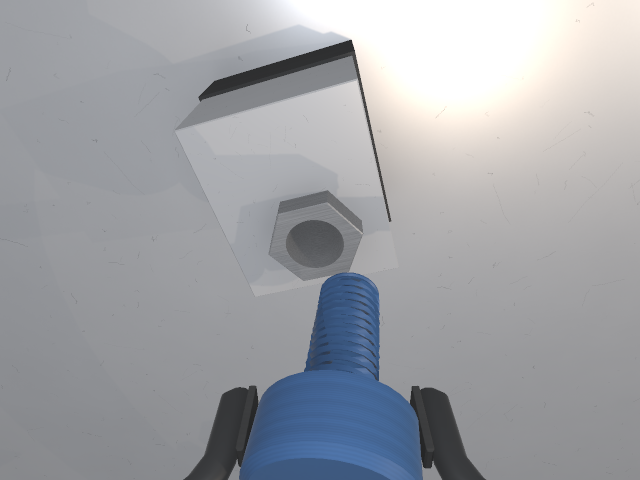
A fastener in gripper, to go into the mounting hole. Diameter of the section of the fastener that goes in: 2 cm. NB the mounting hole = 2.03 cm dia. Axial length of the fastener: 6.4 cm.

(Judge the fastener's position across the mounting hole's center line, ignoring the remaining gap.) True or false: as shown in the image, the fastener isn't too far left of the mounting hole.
True
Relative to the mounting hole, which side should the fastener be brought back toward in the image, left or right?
Left
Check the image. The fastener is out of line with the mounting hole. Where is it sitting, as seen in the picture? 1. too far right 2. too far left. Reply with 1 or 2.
1
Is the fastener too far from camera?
Yes
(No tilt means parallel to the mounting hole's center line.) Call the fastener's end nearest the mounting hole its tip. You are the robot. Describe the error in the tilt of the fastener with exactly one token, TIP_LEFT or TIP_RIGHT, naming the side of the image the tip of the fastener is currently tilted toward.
TIP_RIGHT
